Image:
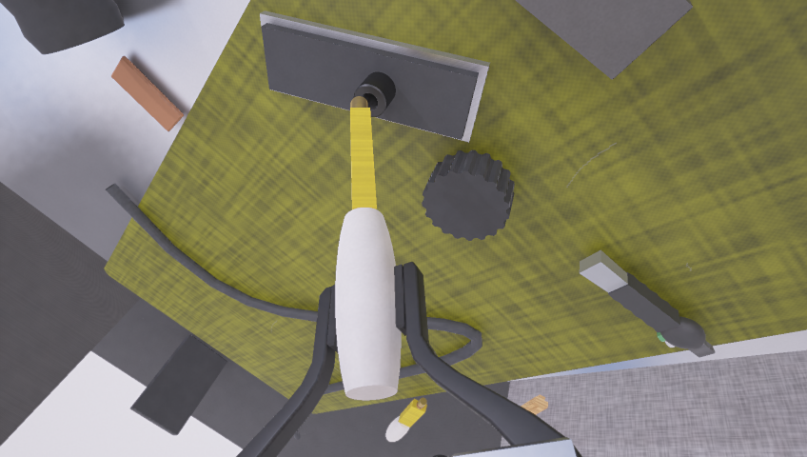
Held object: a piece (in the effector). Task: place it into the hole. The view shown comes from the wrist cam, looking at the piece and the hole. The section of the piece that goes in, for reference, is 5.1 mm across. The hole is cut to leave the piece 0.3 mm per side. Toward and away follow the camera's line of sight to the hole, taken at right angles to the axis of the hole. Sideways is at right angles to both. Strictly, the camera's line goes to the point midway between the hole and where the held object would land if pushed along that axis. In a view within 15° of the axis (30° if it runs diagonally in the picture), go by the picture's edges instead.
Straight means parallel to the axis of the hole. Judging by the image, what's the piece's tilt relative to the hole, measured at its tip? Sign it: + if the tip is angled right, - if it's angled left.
-24°

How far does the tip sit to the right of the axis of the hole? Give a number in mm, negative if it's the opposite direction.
-2

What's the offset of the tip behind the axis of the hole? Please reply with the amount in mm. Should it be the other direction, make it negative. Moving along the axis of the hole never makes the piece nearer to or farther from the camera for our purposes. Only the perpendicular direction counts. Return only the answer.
-1

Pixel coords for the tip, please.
(359, 103)

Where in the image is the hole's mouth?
(369, 101)

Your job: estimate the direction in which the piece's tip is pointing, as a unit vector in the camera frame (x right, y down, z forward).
[-0.07, -0.81, 0.58]

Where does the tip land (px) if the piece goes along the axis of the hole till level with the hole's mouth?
(365, 94)

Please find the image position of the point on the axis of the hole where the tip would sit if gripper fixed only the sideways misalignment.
(362, 109)
